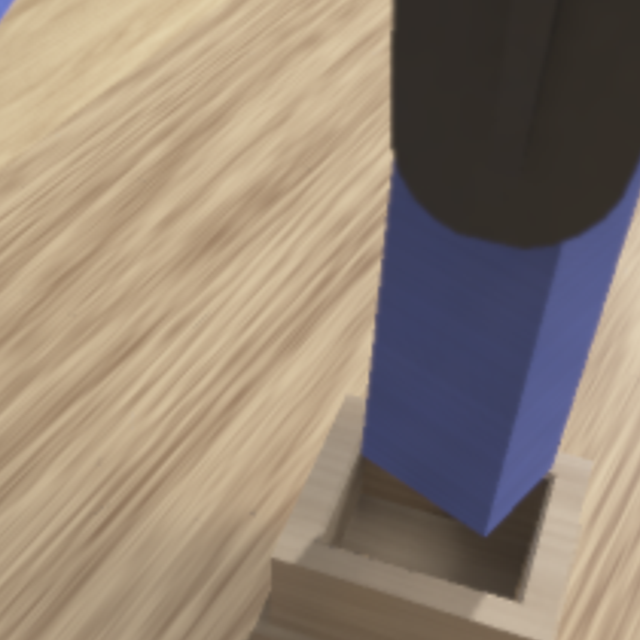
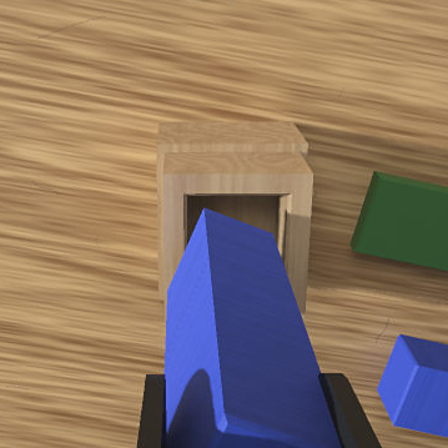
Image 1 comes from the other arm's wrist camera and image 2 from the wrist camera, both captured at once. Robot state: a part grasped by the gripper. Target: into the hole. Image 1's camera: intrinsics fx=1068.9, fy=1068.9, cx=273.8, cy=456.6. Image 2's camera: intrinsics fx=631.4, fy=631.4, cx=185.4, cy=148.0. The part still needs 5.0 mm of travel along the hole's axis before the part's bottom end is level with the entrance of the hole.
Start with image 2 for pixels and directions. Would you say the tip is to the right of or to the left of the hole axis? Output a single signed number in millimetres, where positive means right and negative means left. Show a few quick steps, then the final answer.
Tip at (219, 260), hole at (236, 253)
Gap along the axis ≈ 5.0 mm
Pushed straight in, it lands at (218, 250)
Its miss has a component of 17.7 px left
Scale that way ≈ 4.47 px/mm
Offset = 17.7 / 4.47 = 4.0 mm
=> -4.0

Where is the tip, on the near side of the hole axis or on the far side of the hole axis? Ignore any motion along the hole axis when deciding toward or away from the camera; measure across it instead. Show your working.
Image 2: tip at (219, 260), hole at (236, 253)
Image 1: tip at (455, 464), hole at (438, 507)
Let g be the gap along the axis, d the offset away from image 2's camera, and s the offset to the right in image 2
s ≈ -3.9 mm
In image 2 it looks 0.9 mm out along the axis: 0.44 g + 0.9 d + 0.03 s = 0.9
In image 1 it looks 6.3 mm out along the axis: 0.63 g - 0.05 d - 0.78 s = 6.3
Solving: g = 5.1 mm, d = -1.3 mm
=> Near side

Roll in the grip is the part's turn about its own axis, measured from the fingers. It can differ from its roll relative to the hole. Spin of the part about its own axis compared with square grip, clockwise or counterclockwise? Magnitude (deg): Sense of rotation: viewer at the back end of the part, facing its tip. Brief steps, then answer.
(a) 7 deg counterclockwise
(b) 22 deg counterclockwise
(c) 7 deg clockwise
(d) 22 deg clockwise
Across its tip, its midline runs from (188, 249) to (250, 272)
Square in the fingers, that would run from (185, 261) to (252, 260)
So it's rolled about 22° clockwise
=> d

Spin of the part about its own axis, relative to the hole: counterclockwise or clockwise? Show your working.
Across its tip, its midline runs from (188, 249) to (250, 272)
Matched to the hole, that would run from (185, 261) to (252, 260)
So it's rolled about 22° clockwise
=> Clockwise
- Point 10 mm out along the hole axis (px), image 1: (448, 460)
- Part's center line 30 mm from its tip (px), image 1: (490, 297)
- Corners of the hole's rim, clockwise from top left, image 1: (369, 426), (550, 476), (517, 599), (320, 538)
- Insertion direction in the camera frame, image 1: [-0.01, 0.65, 0.76]
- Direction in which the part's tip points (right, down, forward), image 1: [-0.01, 0.65, 0.76]
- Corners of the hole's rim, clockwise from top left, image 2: (186, 196), (288, 196), (283, 306), (186, 307)
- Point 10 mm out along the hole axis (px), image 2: (240, 274)
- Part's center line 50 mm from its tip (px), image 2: (240, 422)
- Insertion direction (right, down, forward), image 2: [-0.01, -0.28, 0.96]
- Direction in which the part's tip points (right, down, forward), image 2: [-0.01, -0.28, 0.96]
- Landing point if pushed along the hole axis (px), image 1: (450, 486)

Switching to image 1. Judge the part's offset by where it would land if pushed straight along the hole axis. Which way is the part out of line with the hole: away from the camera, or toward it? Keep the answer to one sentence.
It is out of line away from the camera.

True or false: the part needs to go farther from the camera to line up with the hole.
False

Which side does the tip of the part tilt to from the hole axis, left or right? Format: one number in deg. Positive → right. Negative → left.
0
